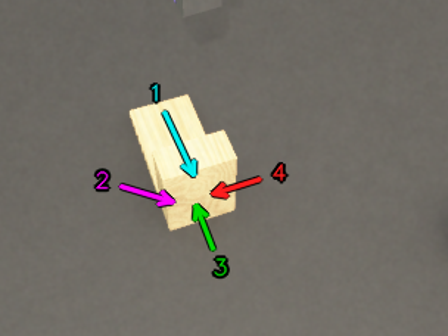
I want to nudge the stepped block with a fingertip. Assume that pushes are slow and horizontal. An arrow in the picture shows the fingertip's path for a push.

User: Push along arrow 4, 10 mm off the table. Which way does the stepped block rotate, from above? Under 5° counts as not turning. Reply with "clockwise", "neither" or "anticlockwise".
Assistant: clockwise
